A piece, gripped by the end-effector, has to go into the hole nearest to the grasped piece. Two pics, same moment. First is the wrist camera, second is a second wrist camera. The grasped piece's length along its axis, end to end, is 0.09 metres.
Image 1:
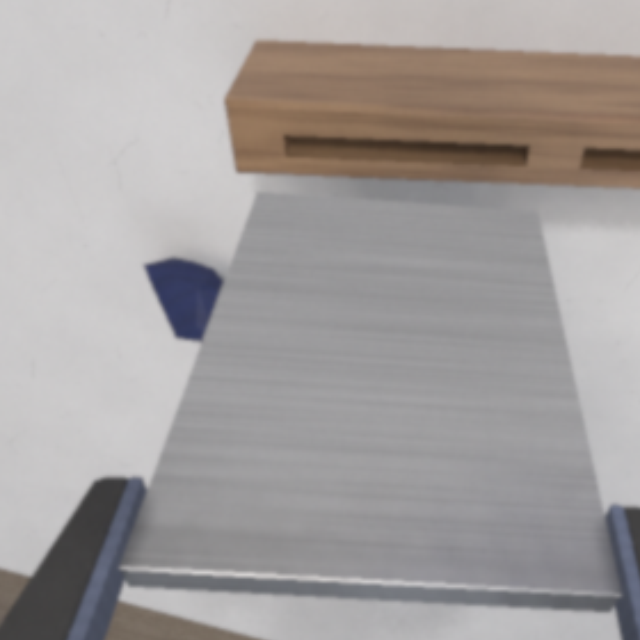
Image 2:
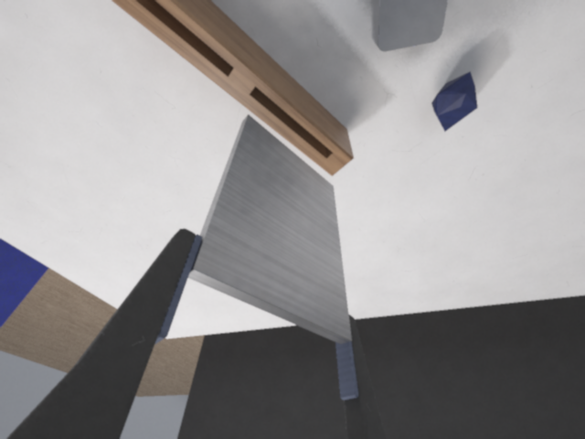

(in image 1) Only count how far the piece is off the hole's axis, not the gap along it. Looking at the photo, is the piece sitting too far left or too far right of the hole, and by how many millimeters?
Too far left, 1 mm

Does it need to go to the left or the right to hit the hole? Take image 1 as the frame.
right

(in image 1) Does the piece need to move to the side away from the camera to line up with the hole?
Yes

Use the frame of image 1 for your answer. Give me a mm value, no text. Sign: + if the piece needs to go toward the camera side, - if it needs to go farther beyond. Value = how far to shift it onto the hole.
-2

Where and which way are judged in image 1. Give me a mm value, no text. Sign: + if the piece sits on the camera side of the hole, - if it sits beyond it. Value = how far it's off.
2

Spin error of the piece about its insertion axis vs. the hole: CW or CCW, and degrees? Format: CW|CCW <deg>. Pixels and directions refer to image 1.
CW 2.1
